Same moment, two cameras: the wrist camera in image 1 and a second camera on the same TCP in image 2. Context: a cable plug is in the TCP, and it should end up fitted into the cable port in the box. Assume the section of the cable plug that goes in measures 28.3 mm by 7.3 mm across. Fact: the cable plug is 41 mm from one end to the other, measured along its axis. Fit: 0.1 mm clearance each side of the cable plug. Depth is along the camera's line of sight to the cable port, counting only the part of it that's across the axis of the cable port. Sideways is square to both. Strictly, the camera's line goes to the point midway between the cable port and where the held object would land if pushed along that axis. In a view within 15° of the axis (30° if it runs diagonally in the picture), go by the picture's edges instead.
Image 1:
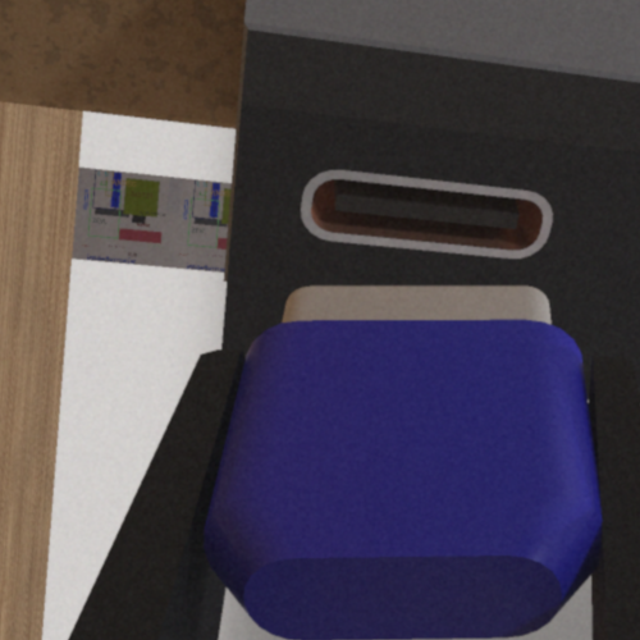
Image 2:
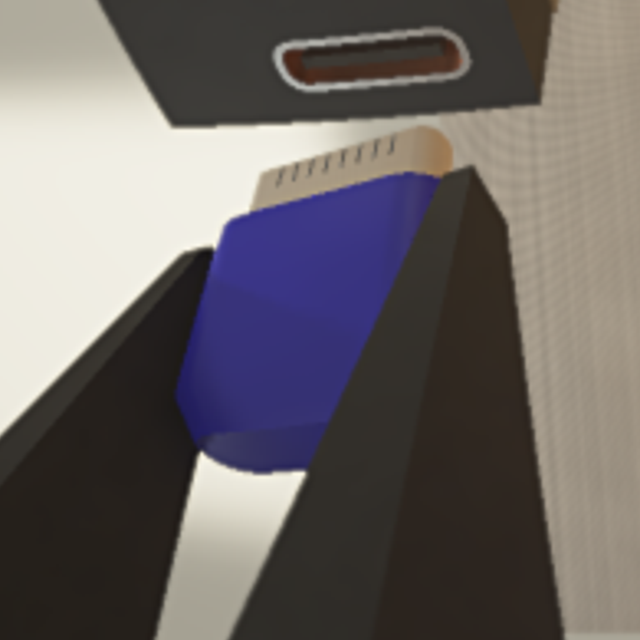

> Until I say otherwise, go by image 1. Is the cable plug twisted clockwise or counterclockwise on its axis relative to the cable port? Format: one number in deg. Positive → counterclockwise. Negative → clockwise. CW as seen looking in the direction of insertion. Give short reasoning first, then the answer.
Across its leading end, its midline runs from (286, 313) to (549, 312)
Matched to the cable port, that would run from (287, 293) to (546, 331)
So it's rolled about 10° counterclockwise
Answer: 10
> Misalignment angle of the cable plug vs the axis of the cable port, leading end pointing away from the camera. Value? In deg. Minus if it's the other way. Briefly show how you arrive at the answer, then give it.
If it were straight, the cable plug would be seen about 36° from end-on
It's seen about 34° from end-on
Its back end leans 36 - 34 = 2° towards the camera, so its leading end points away from the camera
Answer: 2
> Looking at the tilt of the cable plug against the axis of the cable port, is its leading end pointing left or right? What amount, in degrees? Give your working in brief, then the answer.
Leading end at (418, 313)
30 mm back along its center line: (408, 504)
If it were straight, that would be at (444, 507)
The difference has a component of 34.7 px left
At about 11.34 px/mm, that's 34.7 / 11.34 = 3.1 mm
Its back end leans asin(3.1 / 30) = 6° that way, so its leading end points right
Answer: Right, 6°
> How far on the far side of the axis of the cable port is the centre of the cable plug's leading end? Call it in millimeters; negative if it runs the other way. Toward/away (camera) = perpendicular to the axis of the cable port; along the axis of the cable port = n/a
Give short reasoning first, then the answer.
Image 1: leading end at (418, 313), cable port at (429, 215)
Image 2: leading end at (352, 166), cable port at (368, 61)
Let g be the gap along the axis, d the offset away from image 1's camera, and s the offset to the right in image 1
s ≈ -2.8 mm
In image 1 it looks 10.2 mm out along the axis: 0.52 g + 0.86 d + 0.02 s = 10.2
In image 2 it looks 13.9 mm out along the axis: 0.7 g - 0.45 d + 0.55 s = 13.9
Solving: g = 21.4 mm, d = -1.0 mm
Answer: -1.0
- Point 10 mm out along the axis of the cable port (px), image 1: (436, 259)
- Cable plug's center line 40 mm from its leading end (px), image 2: (304, 439)
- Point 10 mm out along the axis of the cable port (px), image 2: (352, 107)
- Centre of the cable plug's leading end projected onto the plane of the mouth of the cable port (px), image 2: (387, 59)
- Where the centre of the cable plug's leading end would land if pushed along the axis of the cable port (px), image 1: (405, 212)
